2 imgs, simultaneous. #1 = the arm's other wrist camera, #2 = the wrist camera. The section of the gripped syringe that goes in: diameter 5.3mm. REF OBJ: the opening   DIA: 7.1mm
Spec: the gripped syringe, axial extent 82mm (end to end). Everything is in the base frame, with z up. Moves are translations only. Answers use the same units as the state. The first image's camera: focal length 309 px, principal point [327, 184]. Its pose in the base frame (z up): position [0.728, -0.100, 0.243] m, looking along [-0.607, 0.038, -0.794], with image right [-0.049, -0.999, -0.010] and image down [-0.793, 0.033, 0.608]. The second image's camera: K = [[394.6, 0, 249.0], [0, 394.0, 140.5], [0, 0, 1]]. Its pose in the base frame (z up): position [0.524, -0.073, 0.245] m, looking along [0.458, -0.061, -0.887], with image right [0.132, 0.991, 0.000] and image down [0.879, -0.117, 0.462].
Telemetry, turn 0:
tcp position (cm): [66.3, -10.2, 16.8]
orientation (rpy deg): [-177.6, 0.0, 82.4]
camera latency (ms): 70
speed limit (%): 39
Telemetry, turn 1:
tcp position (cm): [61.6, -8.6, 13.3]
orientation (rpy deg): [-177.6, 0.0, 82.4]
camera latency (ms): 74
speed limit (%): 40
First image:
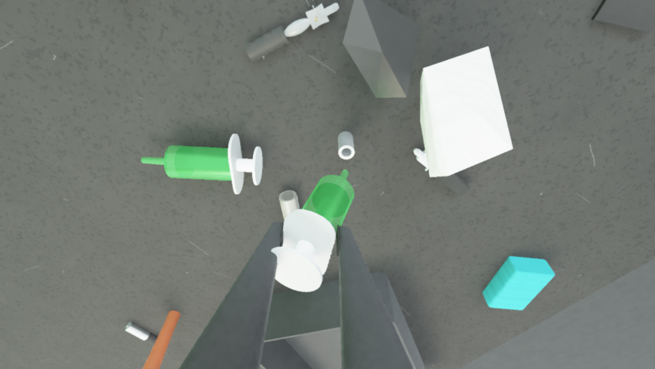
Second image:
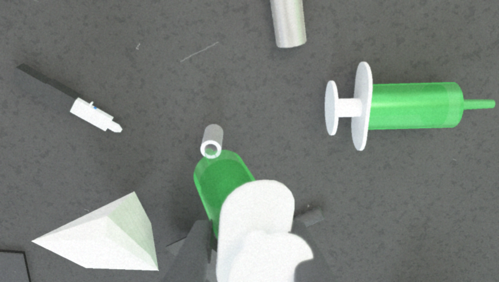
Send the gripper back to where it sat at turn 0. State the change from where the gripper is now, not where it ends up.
[4.7, -1.6, 3.5]
